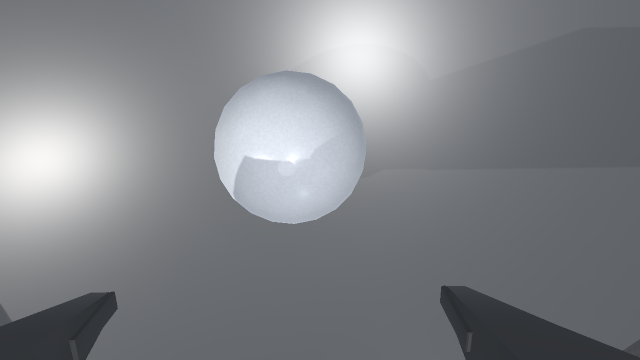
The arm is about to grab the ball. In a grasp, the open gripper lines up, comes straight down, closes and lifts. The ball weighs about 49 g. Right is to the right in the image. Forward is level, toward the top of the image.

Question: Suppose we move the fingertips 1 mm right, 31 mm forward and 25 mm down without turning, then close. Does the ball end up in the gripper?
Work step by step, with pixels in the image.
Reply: Open fingertips: [143, 165] and [429, 161]
Their height above the table: 49 mm
Way in: clear.
The fingers overlap it by 5 mm from their tips.
They meet a corner or a slope.
That's too steep for friction to hold.
Answer: No

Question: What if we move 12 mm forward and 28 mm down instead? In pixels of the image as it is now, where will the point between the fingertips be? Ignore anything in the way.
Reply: [285, 216]

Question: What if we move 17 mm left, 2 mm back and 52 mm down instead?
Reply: [245, 226]
